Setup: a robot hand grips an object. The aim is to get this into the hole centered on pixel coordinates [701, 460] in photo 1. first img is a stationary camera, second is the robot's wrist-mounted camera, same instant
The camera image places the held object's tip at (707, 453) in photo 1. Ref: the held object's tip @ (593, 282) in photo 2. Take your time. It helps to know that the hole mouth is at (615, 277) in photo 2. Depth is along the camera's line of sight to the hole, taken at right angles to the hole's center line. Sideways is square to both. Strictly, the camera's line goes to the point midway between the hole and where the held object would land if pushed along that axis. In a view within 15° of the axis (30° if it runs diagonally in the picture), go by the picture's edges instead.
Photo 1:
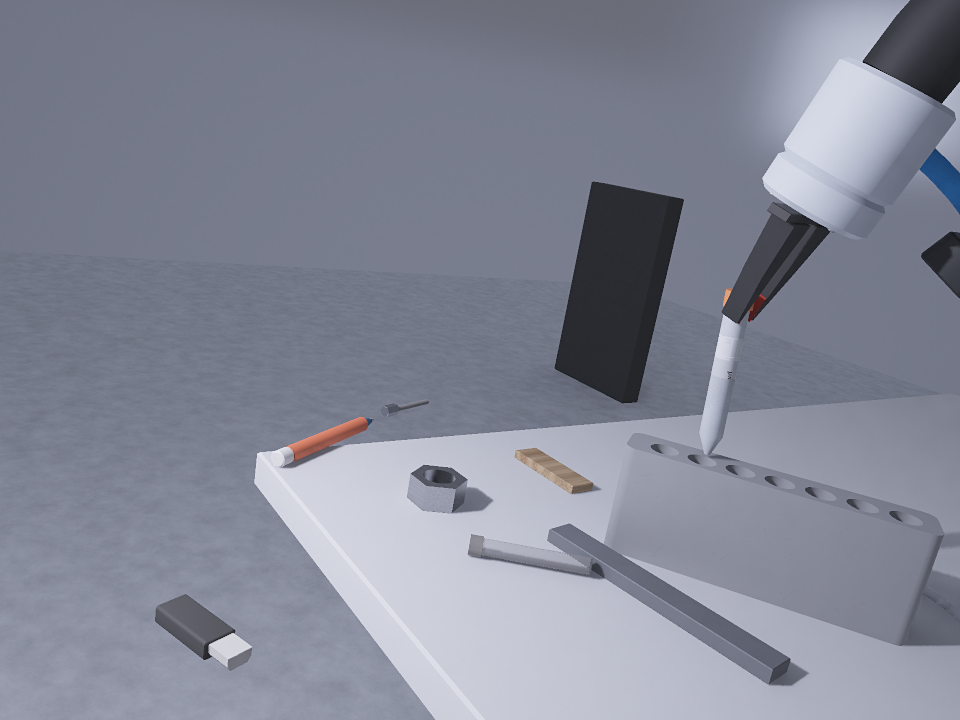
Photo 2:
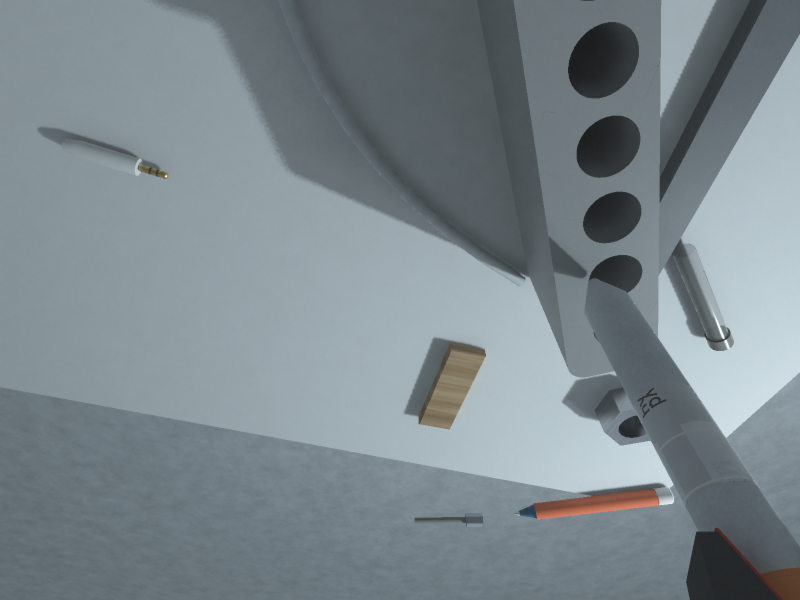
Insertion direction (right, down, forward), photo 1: [-0.17, 0.95, 0.26]
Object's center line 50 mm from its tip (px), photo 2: (651, 380)
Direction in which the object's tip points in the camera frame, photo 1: [-0.12, 0.96, 0.25]
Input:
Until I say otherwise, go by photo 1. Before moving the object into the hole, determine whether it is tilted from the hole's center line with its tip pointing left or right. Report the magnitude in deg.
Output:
Right, 3 degrees
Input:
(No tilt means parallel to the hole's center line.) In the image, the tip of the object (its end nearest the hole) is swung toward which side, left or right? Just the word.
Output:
right
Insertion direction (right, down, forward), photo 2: [0.00, -0.58, 0.81]
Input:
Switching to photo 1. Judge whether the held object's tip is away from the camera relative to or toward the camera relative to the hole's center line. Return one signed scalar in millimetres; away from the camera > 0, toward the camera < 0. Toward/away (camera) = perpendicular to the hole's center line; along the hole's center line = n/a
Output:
9
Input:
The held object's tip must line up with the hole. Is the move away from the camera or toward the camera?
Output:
Toward
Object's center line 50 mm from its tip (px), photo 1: (720, 387)
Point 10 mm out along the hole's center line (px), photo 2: (625, 292)
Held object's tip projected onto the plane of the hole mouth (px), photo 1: (706, 457)
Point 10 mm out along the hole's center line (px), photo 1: (705, 447)
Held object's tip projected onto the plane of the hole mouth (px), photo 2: (591, 279)
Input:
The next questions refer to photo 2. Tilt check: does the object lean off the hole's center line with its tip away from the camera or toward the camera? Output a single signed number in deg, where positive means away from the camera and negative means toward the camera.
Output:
-3
